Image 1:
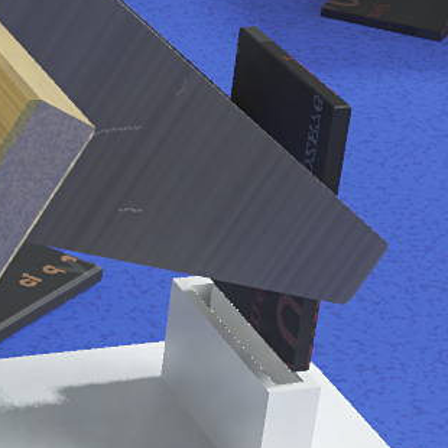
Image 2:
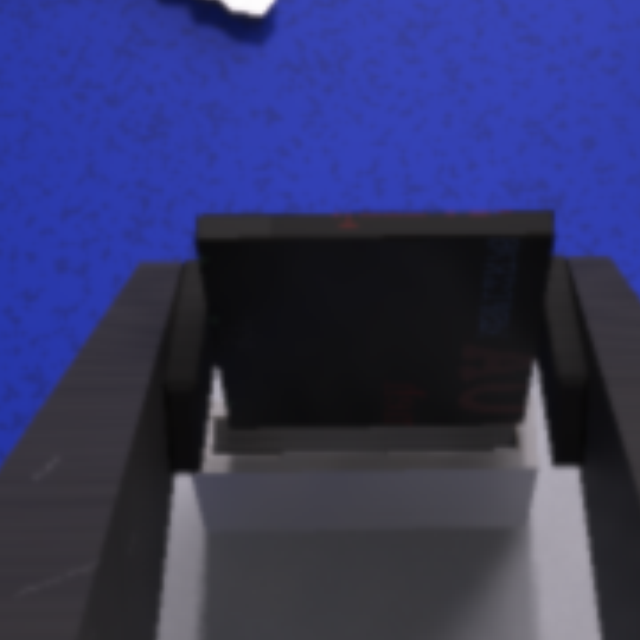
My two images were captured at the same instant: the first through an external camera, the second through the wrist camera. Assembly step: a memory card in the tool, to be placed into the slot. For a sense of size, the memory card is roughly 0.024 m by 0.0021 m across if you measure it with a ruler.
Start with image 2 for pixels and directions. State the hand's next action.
Move the memory card 1 mm left and 1 mm towards the camera. Then slide it straight in.
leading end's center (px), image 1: [255, 322]
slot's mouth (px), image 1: [243, 330]
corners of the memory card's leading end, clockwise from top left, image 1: [206, 276], [222, 275], [308, 371], [291, 373]
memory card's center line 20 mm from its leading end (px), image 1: [278, 165]
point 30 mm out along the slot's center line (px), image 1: [277, 91]
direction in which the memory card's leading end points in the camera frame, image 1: [-0.03, 0.86, 0.51]
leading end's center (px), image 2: [376, 416]
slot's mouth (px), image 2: [364, 434]
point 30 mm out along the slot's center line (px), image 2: [360, 261]
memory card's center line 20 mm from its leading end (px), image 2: [376, 305]
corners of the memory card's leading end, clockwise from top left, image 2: [230, 406], [522, 402], [523, 426], [229, 430]
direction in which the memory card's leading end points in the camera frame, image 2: [-0.02, 0.56, 0.83]
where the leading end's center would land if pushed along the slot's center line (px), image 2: [376, 423]
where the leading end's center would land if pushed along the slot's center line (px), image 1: [254, 333]
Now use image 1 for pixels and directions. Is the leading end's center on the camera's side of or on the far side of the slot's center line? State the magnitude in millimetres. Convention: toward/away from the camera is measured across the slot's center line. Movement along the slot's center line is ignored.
0 mm
